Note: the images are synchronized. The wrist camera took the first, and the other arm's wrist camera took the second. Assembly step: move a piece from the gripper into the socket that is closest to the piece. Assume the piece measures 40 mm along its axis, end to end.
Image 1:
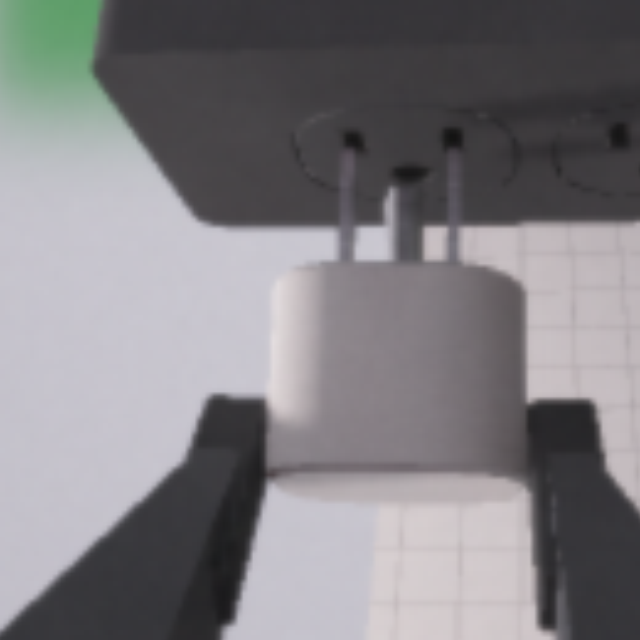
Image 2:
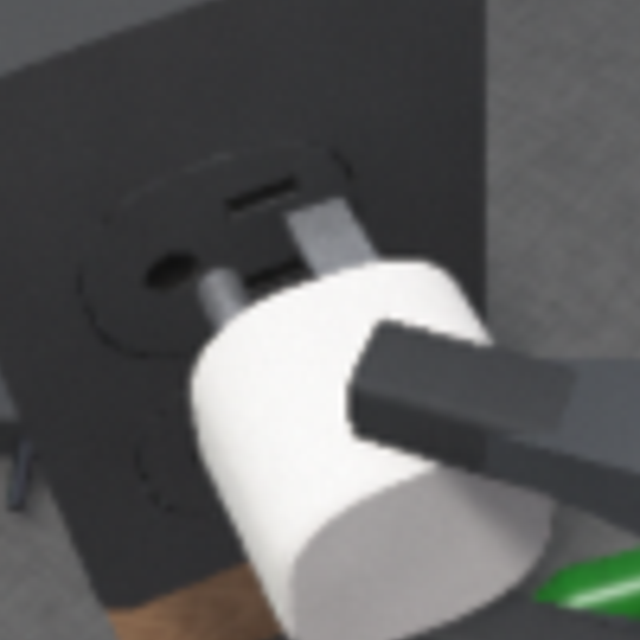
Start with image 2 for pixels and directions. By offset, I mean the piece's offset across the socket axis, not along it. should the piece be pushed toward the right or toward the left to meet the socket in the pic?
toward the left
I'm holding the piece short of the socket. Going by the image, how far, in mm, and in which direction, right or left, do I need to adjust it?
4 mm, left
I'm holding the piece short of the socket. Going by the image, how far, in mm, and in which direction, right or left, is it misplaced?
4 mm, right
